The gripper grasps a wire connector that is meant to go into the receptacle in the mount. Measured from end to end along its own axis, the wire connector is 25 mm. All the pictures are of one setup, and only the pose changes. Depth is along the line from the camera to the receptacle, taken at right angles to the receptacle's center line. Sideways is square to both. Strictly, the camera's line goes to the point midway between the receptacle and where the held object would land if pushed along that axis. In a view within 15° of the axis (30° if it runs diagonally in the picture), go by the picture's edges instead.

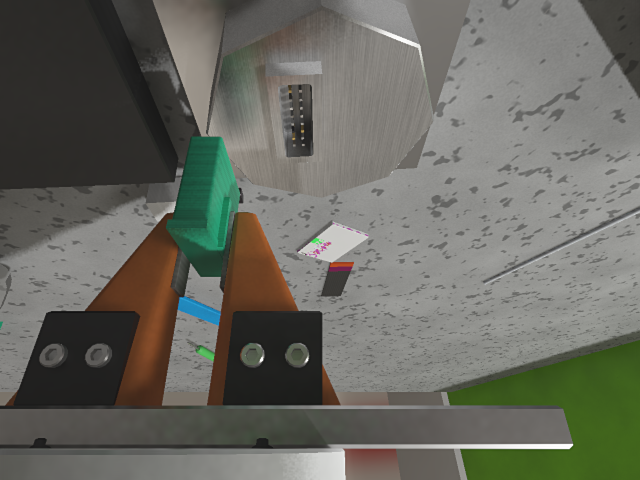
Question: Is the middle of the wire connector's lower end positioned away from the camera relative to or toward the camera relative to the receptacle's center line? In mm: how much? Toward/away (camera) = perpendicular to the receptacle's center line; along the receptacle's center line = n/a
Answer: Away, 9.2 mm

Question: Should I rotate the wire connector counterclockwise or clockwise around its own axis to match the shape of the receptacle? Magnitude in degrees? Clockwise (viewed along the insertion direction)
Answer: 0°
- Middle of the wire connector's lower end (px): (217, 167)
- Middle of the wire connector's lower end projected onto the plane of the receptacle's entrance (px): (219, 145)

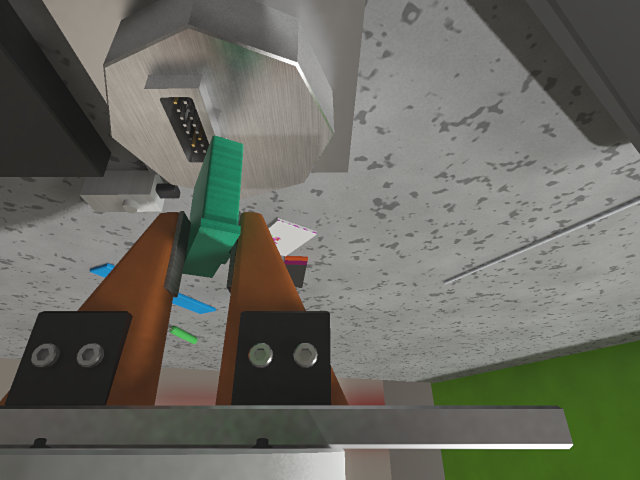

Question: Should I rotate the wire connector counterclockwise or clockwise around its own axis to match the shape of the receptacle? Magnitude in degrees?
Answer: Counterclockwise, 27°
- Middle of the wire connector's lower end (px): (217, 167)
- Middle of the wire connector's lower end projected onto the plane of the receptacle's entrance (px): (221, 138)

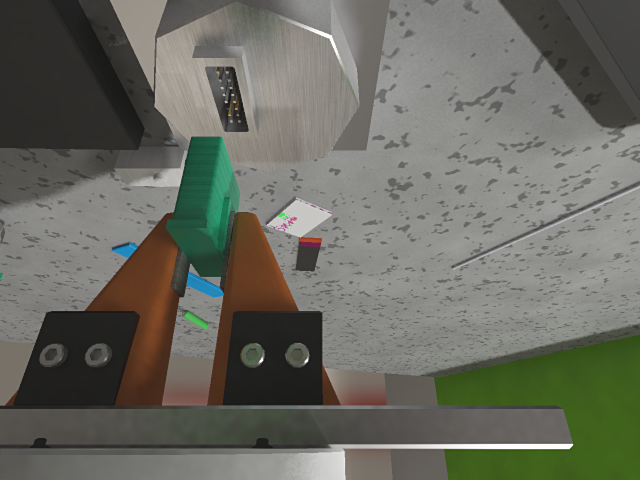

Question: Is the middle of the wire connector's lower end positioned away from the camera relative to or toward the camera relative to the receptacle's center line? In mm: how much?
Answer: 0.0 mm

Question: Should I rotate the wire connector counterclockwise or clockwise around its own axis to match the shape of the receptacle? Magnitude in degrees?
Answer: 0°
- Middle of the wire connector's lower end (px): (218, 167)
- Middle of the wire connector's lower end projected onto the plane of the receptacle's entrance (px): (229, 102)

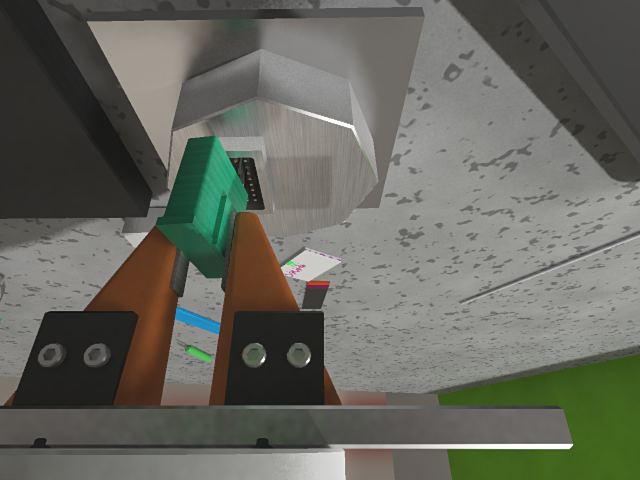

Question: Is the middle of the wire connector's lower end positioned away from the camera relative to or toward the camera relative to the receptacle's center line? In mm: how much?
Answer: Toward, 6.8 mm

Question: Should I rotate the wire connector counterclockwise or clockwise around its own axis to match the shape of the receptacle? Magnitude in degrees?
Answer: Clockwise, 10°
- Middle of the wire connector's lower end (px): (221, 169)
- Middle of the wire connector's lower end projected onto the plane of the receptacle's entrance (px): (221, 166)

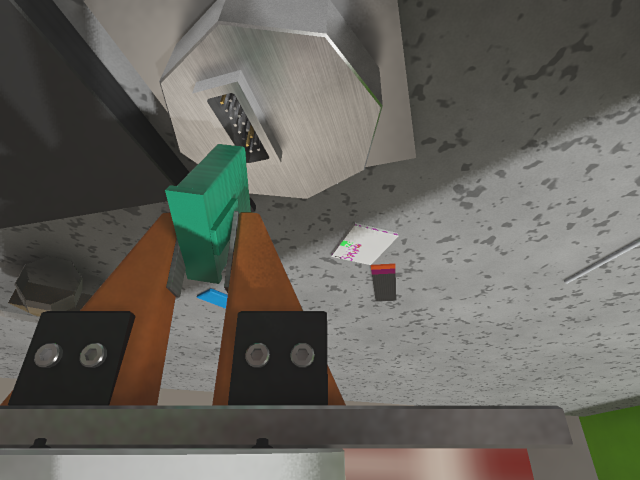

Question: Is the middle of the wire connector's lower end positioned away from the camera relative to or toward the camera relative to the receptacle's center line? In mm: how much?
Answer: Away, 6.1 mm

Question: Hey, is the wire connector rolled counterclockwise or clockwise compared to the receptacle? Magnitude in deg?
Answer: Clockwise, 17°
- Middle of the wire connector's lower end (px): (235, 184)
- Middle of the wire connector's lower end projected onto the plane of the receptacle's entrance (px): (243, 148)

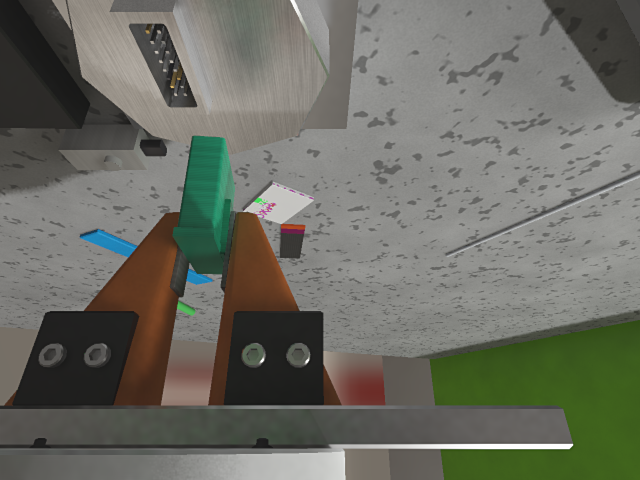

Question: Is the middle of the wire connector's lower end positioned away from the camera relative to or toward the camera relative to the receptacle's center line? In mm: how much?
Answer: Away, 9.8 mm

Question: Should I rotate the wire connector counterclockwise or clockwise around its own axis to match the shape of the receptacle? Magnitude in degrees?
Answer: Counterclockwise, 6°
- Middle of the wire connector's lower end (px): (215, 164)
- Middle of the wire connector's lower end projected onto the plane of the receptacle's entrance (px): (222, 116)

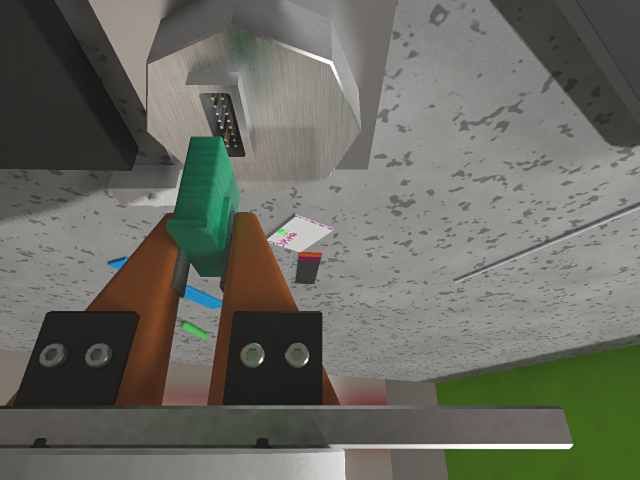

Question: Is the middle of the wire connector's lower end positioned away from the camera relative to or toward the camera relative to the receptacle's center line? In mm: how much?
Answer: 0.0 mm

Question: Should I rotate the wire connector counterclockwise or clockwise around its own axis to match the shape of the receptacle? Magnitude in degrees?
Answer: 0°
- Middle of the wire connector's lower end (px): (217, 167)
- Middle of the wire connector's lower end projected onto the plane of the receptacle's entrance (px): (224, 128)

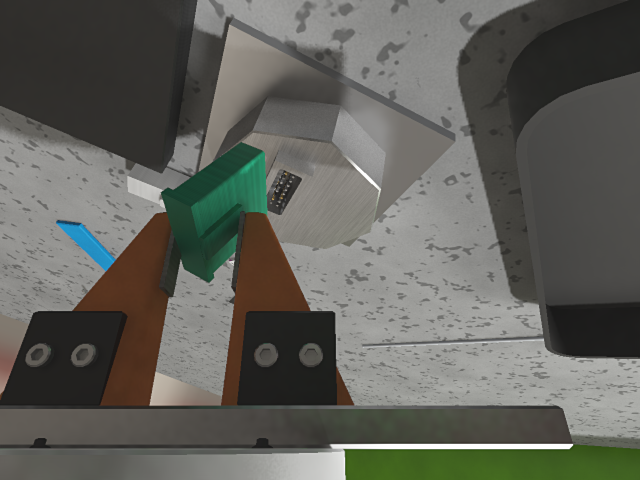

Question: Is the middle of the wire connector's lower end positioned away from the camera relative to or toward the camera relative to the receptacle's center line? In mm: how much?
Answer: Toward, 22.4 mm

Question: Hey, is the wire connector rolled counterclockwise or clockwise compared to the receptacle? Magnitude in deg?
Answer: Counterclockwise, 23°
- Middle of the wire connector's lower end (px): (255, 183)
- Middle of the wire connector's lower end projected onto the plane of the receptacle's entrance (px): (272, 139)
